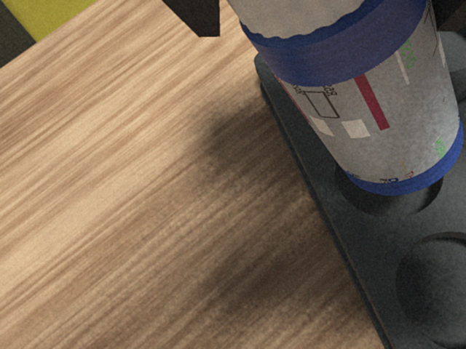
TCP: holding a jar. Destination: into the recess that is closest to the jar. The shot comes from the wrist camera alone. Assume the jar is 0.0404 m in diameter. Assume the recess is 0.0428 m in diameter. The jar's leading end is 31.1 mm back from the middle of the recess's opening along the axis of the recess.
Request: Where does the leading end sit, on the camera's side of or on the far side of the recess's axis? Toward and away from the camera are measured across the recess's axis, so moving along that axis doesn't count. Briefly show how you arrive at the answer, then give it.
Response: Leading end at [398, 144], recess at [387, 169]
Gap along the axis ≈ 31.1 mm
Pushed straight in, it lands at [389, 182]
Its miss has a component of 12.6 px towards the camera
Scale that way ≈ 2.2 px/mm
Offset = 12.6 / 2.2 = 5.7 mm
Answer: Camera's side
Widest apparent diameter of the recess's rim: 110 px
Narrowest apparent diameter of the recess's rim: 92 px
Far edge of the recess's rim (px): [397, 126]
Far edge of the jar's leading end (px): [407, 100]
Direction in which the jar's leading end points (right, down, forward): [0.51, 0.45, 0.73]
